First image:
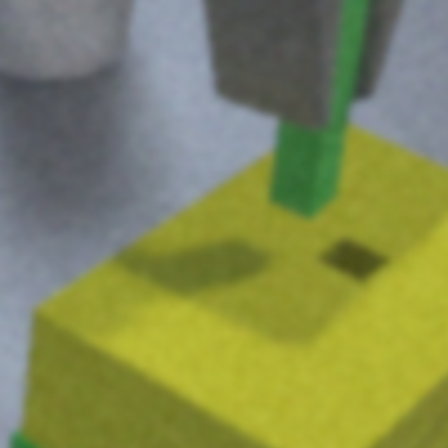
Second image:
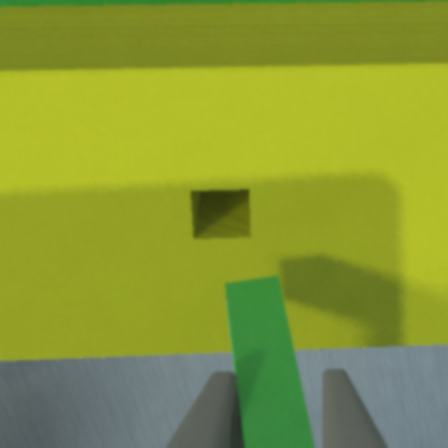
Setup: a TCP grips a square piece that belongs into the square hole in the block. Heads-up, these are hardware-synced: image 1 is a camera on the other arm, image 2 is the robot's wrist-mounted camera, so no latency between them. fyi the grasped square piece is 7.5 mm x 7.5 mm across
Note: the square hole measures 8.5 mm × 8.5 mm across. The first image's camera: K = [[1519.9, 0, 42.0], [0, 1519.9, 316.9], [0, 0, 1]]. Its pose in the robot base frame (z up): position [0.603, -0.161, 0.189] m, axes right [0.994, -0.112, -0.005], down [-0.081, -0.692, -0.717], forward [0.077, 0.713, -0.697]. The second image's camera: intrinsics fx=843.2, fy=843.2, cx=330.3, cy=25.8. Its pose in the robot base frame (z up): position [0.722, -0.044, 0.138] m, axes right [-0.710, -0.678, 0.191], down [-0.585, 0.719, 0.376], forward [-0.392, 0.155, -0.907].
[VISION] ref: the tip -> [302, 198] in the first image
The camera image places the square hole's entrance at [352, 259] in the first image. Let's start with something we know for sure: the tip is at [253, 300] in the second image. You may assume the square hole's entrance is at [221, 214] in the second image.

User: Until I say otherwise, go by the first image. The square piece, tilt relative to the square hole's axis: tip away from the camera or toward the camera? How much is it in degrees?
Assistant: away, 7°
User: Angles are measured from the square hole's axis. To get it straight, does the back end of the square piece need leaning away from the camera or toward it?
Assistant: Away from the camera
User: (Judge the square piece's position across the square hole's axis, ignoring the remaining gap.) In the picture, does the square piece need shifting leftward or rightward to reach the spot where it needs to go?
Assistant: It needs shifting rightward.
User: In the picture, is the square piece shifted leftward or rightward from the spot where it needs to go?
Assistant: It's shifted leftward.
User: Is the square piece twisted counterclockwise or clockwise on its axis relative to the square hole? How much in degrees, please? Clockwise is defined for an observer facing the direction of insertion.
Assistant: counterclockwise, 2°
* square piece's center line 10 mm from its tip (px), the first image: [309, 145]
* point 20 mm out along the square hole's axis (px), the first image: [381, 147]
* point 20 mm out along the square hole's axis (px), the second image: [211, 308]
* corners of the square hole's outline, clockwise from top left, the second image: [190, 190], [249, 188], [250, 237], [193, 239]
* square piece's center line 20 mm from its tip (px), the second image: [271, 413]
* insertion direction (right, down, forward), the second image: [-0.06, -0.38, 0.92]
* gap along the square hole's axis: 9 mm
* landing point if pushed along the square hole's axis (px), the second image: [254, 258]
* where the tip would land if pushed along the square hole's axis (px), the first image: [291, 248]
